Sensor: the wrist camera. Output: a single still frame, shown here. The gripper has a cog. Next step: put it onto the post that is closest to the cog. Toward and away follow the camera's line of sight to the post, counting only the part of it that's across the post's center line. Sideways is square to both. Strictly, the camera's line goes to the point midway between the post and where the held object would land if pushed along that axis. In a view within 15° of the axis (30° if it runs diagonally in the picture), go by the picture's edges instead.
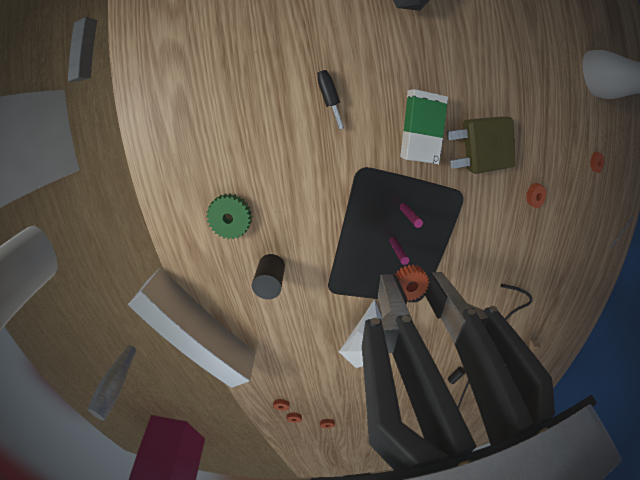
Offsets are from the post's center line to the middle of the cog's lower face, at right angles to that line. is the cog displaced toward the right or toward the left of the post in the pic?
toward the left
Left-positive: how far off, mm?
4.0 mm
